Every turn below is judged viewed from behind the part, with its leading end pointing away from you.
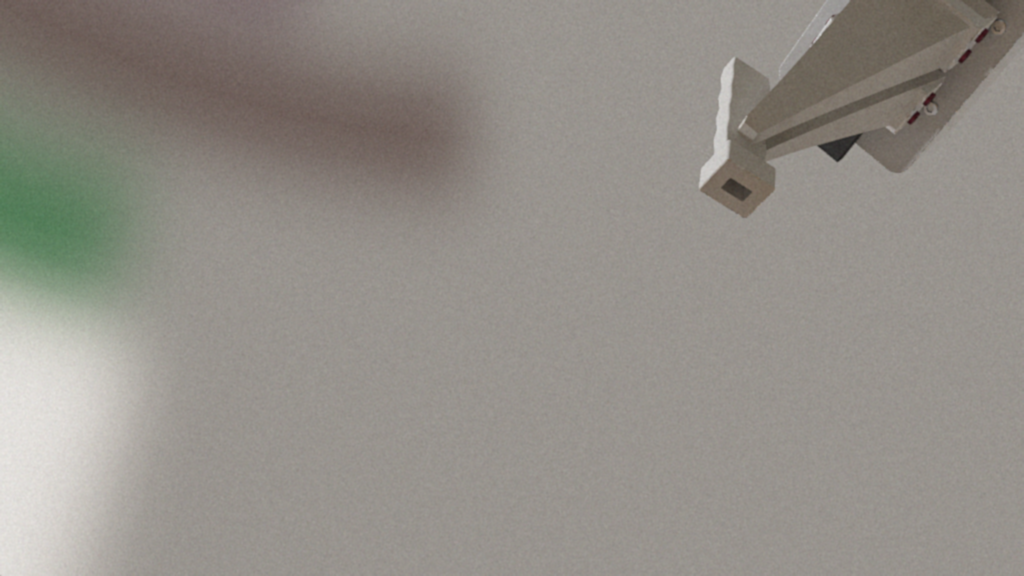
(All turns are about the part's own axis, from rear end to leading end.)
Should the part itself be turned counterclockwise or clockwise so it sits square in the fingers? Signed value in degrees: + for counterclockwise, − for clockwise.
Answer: -7

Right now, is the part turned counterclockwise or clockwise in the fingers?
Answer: Counterclockwise
